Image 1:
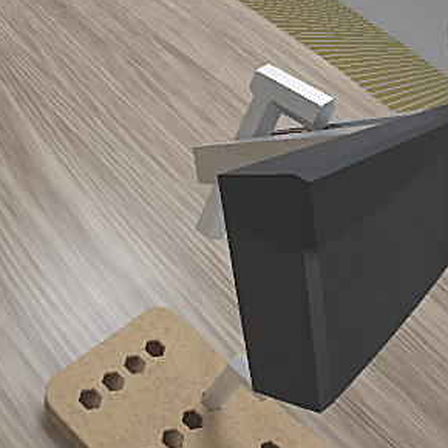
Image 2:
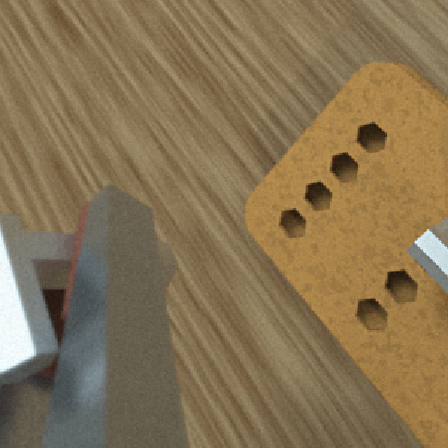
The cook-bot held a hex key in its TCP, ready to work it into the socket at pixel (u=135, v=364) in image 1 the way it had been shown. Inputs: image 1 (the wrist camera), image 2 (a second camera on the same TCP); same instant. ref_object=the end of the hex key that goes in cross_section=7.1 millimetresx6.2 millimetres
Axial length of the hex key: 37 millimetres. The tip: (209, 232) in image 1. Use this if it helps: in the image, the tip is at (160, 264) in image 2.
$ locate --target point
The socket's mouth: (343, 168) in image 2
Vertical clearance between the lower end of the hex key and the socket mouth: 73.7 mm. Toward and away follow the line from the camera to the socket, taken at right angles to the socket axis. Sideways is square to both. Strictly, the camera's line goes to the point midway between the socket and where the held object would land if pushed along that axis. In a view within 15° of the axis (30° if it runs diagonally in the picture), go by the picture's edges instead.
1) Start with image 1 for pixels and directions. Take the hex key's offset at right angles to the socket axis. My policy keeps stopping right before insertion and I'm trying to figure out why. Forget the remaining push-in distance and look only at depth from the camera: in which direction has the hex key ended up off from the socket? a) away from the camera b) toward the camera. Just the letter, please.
b
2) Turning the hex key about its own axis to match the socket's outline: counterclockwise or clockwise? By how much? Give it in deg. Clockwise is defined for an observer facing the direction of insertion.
8° counterclockwise
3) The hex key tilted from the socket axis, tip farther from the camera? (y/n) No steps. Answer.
No
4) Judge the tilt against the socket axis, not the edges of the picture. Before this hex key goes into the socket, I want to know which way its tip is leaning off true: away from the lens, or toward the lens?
Toward the lens
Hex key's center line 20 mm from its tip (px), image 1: (246, 149)
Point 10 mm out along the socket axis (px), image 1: (142, 350)
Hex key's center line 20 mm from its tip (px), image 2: (75, 261)
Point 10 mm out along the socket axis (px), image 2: (327, 173)
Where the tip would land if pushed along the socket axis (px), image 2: (339, 191)
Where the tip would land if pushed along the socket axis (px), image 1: (131, 378)
